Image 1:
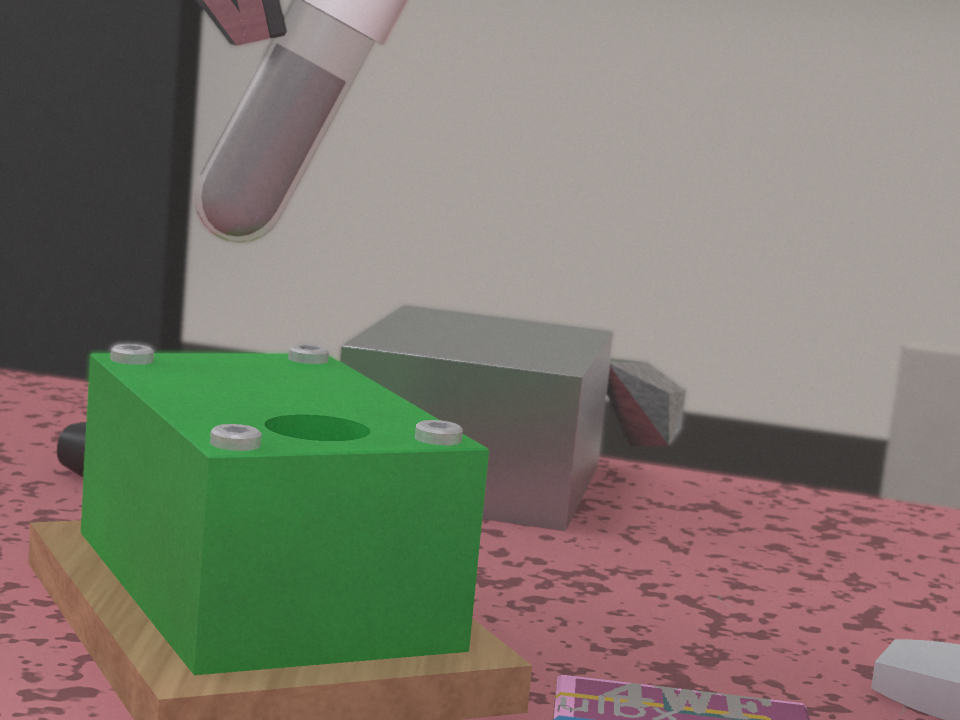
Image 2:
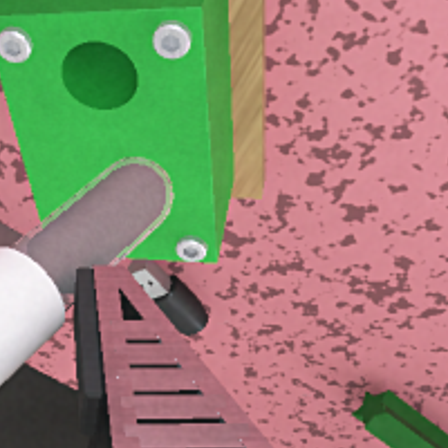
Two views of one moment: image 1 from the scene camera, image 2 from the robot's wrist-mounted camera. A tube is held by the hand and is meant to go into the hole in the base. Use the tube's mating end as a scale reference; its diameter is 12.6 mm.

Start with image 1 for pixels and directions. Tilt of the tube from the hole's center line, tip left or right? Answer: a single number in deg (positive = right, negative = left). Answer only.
-24
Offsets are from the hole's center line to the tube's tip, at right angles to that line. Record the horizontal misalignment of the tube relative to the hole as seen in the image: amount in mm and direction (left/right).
16 mm left
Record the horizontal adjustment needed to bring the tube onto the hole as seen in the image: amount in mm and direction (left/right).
16 mm right
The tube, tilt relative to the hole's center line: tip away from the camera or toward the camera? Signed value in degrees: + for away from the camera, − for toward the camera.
-1
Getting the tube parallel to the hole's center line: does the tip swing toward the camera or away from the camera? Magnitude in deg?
away, 1°
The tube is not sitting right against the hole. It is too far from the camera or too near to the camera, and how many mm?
Too near to the camera, by 4 mm.
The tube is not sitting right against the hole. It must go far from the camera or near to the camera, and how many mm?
Far from the camera, by 4 mm.
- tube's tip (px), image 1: (218, 236)
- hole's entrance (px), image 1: (317, 427)
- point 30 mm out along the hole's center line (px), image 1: (334, 220)
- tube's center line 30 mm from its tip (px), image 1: (322, 42)
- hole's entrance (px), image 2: (99, 76)
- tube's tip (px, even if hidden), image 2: (155, 177)
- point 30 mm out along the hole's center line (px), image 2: (58, 178)
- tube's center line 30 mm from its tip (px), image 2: (41, 276)
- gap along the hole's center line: 27 mm
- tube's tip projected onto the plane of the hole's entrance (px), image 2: (182, 84)
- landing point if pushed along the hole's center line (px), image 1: (206, 426)
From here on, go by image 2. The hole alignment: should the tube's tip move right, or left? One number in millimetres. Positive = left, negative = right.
15
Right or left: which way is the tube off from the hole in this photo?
It's off to the right.
